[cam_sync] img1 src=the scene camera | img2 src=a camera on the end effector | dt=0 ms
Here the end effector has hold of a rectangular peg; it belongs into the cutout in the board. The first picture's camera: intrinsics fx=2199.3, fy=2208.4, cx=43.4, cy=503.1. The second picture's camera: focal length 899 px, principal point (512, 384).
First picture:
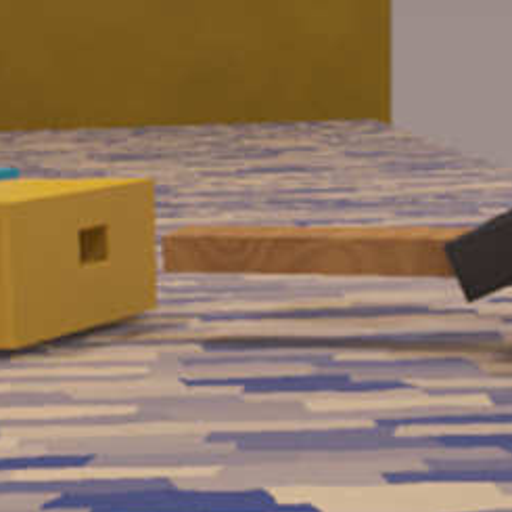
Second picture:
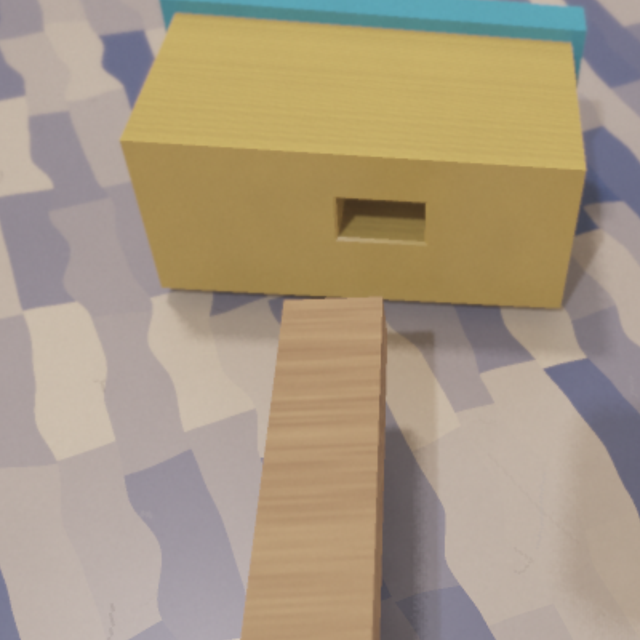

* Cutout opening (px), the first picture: (94, 246)
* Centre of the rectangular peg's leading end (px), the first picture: (173, 248)
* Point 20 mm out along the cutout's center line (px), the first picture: (190, 247)
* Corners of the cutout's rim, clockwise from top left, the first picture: (79, 230), (108, 225), (109, 261), (80, 268)
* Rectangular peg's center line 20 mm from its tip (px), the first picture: (276, 249)
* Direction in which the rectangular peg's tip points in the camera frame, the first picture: [-0.90, -0.06, 0.42]
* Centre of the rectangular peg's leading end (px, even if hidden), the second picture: (337, 314)
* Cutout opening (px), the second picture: (381, 221)
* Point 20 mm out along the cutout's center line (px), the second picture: (369, 326)
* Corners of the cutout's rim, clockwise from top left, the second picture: (335, 199), (425, 204), (424, 243), (338, 238)
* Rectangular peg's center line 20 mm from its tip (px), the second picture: (327, 445)
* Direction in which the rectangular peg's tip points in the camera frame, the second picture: [-0.07, -0.77, 0.63]
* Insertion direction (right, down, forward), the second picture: [-0.02, -0.77, 0.64]
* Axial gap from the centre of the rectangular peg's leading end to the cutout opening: 18 mm
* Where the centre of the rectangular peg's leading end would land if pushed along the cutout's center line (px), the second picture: (351, 219)
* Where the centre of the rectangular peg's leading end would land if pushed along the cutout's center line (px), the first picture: (84, 247)

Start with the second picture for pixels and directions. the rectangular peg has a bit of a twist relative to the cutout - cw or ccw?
ccw

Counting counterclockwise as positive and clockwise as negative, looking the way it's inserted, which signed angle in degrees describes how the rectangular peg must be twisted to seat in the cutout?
-4°

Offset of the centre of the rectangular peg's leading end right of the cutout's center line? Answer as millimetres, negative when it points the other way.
-4

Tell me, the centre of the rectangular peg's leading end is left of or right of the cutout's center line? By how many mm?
4 mm left

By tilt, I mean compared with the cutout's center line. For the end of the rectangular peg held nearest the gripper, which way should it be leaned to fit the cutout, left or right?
left

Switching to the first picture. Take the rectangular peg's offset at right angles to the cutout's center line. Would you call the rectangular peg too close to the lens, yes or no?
Yes

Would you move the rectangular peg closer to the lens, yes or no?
No
